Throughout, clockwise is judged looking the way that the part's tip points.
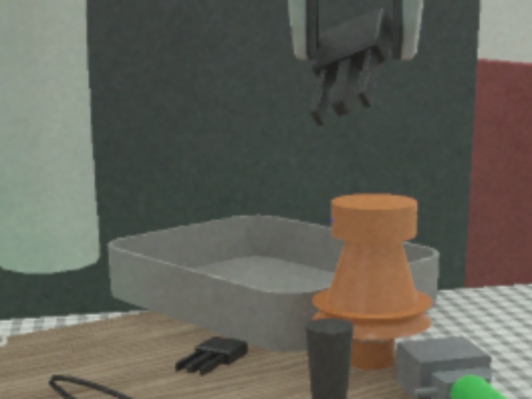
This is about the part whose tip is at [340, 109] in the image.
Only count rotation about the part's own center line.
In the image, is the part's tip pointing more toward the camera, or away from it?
Toward
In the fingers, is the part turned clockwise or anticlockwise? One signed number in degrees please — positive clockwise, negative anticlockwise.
+24.0
